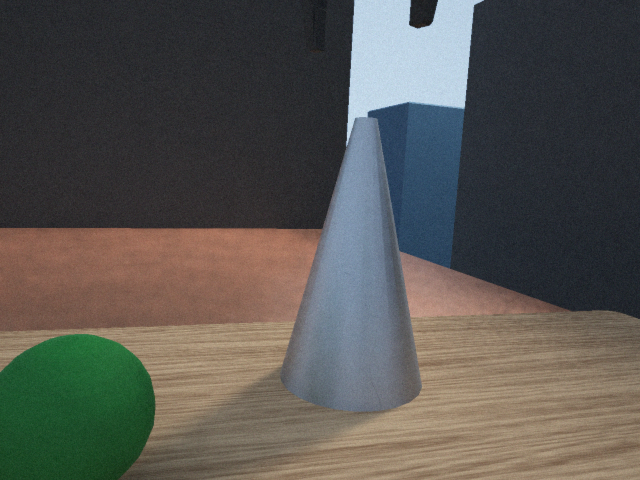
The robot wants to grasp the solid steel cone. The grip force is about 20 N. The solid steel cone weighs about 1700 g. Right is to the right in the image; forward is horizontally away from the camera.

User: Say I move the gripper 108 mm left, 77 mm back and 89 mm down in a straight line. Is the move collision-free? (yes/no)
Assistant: yes
